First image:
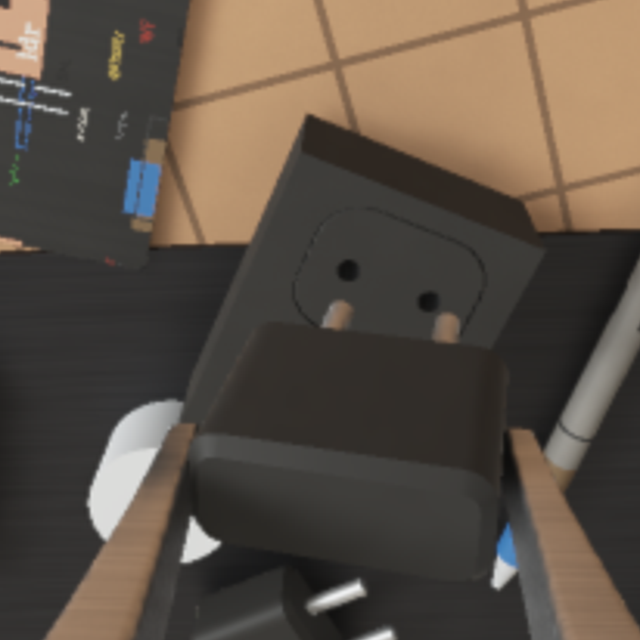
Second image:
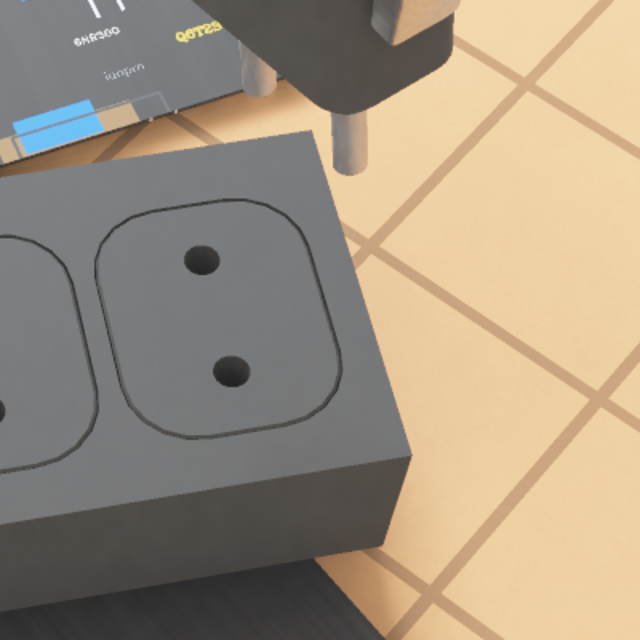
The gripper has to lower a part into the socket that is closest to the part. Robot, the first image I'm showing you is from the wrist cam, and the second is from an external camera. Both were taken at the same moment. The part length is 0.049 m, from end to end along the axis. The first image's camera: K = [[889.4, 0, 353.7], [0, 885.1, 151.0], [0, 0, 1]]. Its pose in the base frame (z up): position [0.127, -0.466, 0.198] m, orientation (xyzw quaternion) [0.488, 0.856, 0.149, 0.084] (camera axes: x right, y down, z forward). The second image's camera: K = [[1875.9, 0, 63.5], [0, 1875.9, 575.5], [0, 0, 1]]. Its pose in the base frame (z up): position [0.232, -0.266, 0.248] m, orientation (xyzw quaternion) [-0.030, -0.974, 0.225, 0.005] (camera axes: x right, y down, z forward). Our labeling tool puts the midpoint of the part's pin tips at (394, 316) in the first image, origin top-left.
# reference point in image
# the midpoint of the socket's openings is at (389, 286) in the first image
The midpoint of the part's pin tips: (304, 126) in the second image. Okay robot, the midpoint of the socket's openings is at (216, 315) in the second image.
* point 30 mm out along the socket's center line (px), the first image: (395, 364)
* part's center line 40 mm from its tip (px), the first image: (348, 472)
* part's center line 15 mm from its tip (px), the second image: (298, 32)
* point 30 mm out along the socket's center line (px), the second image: (233, 180)
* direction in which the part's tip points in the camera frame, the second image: [0.15, 0.56, 0.82]
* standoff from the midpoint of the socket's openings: 32.1 mm
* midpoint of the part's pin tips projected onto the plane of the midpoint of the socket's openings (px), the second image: (279, 274)
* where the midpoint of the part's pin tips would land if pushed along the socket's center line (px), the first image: (387, 238)
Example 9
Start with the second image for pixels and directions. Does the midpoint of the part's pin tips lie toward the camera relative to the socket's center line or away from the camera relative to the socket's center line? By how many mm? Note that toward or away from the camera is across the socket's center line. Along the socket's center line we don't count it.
away, 8.3 mm
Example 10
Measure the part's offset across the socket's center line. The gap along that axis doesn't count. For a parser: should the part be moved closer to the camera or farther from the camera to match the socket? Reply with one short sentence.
It should be moved closer to the camera.
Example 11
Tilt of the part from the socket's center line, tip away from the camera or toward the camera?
toward
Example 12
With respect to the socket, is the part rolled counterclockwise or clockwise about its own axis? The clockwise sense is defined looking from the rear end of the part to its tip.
counterclockwise
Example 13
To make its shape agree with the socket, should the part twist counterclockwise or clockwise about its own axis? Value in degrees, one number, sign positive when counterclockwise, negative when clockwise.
-22.7
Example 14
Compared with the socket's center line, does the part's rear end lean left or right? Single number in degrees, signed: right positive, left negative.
-9.5
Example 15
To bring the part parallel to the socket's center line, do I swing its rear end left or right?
right
